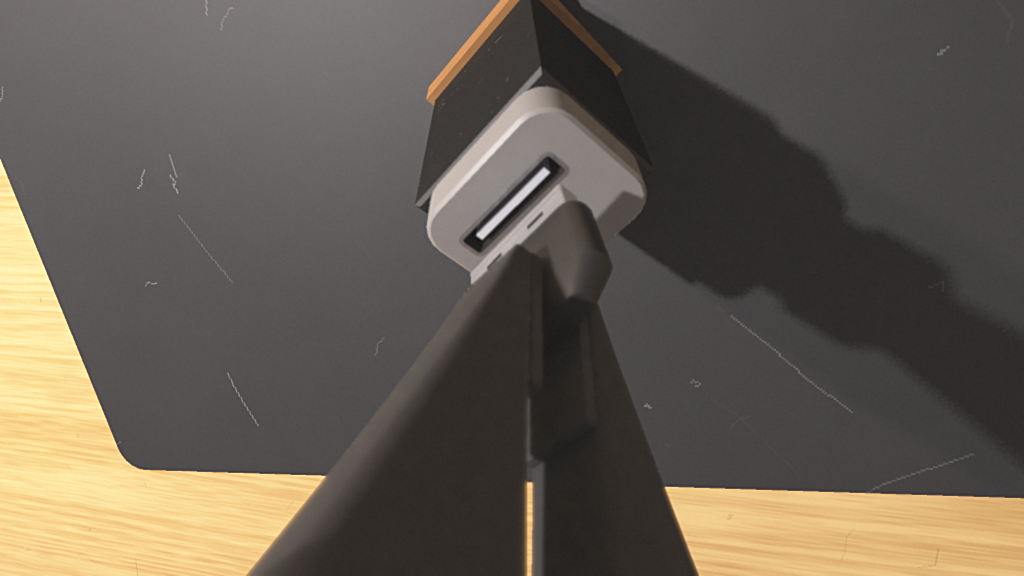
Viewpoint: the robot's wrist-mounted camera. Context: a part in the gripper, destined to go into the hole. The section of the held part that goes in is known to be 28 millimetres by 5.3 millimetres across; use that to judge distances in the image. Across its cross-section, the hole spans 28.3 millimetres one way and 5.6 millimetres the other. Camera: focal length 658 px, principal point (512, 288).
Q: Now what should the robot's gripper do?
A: Swing the part's rear end 4° left, pivoting on its leading end. Shift the part 1.7 mm left and 1.3 mm toward the camera. Then slide it straight in.
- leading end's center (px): (521, 236)
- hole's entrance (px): (512, 206)
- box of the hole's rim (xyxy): [461, 154, 566, 254]
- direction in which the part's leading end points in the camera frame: [-0.09, -0.59, 0.80]
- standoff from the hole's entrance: 10.3 mm
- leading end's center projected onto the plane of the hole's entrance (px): (520, 211)
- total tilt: 4°
